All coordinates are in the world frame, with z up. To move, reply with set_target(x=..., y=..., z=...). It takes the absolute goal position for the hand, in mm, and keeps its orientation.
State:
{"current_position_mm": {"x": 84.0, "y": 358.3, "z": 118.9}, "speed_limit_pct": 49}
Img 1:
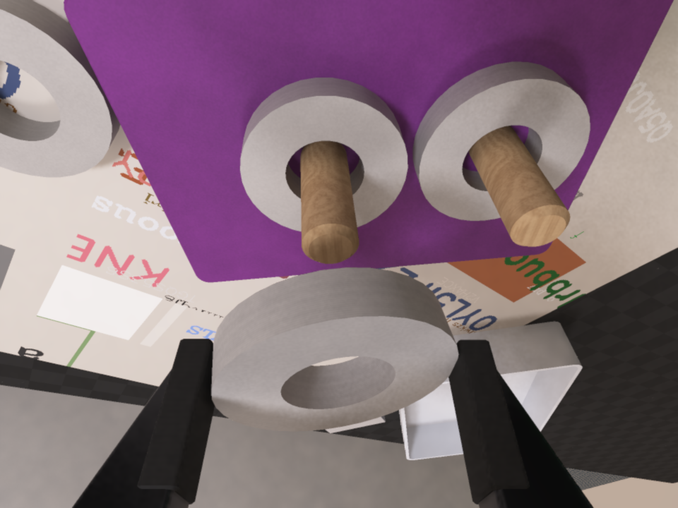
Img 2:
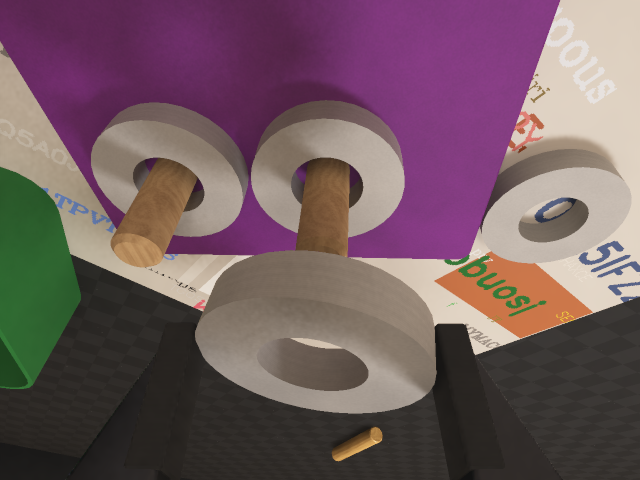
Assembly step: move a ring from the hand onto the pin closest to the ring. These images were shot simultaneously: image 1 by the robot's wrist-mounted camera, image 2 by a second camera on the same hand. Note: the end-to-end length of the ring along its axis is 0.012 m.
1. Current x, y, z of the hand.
{"x": 84.0, "y": 358.3, "z": 118.9}
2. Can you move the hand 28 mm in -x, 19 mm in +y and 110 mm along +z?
set_target(x=56.0, y=377.3, z=228.9)
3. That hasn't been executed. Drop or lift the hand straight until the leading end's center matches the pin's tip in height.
set_target(x=84.0, y=358.3, z=92.6)
